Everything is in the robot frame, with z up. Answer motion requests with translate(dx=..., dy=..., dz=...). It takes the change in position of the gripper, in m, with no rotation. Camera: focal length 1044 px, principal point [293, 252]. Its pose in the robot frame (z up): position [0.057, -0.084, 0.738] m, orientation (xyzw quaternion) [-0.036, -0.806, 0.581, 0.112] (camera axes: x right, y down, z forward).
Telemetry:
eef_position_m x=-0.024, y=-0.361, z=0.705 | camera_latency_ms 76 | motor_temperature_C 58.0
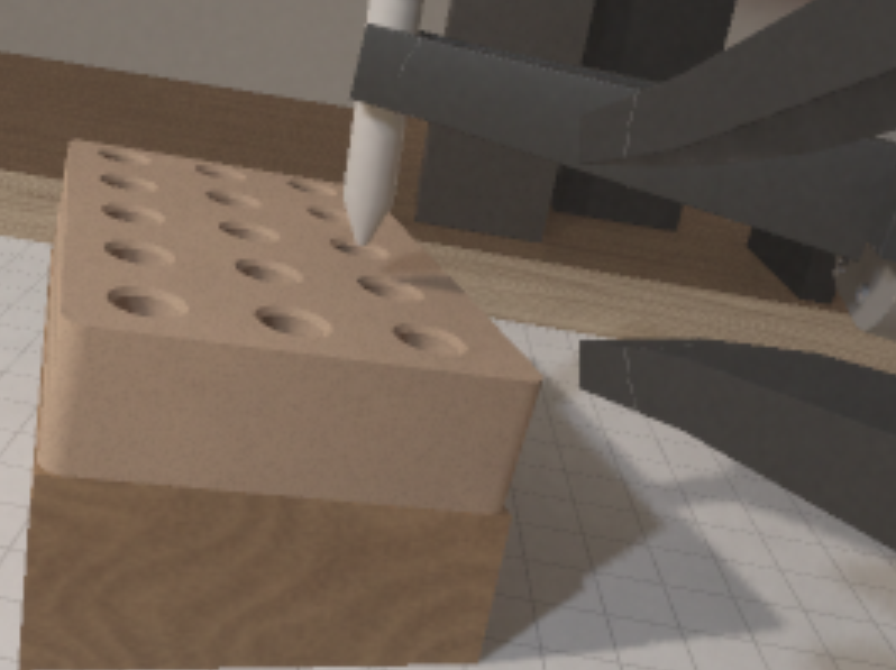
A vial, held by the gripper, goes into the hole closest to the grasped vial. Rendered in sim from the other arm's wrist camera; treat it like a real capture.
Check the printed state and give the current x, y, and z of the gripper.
x=-0.024, y=-0.361, z=0.705
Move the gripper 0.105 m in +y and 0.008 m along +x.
translate(dx=0.008, dy=0.105, dz=0.000)
